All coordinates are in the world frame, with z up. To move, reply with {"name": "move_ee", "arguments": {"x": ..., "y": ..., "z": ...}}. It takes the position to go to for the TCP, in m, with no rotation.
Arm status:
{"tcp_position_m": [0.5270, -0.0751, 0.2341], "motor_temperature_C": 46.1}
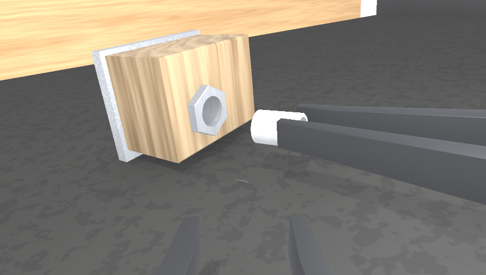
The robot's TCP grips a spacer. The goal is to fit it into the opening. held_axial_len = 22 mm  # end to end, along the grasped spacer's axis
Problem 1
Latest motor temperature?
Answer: 46.1 C
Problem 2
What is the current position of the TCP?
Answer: [0.5270, -0.0751, 0.2341]
